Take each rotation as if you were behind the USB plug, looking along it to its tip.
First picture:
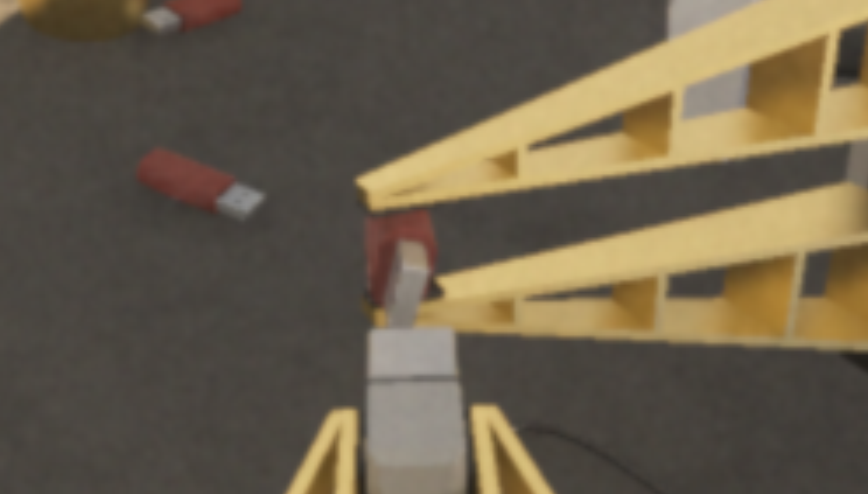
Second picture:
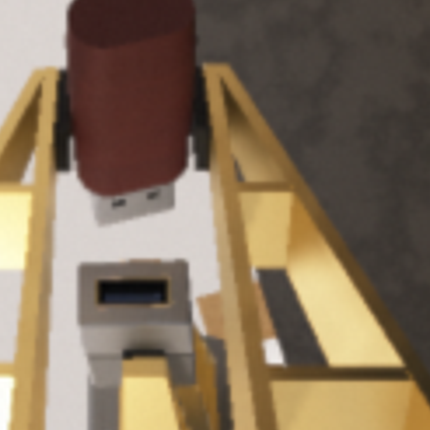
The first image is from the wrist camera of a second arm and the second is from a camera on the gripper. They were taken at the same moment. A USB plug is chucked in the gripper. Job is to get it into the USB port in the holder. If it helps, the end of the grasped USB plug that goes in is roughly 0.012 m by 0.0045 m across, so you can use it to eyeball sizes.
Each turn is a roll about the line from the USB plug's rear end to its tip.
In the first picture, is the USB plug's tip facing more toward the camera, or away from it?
Toward
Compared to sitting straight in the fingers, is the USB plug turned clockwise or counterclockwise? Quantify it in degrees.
Counterclockwise, 15°
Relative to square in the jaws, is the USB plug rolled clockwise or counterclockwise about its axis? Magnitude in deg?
Counterclockwise, 15°
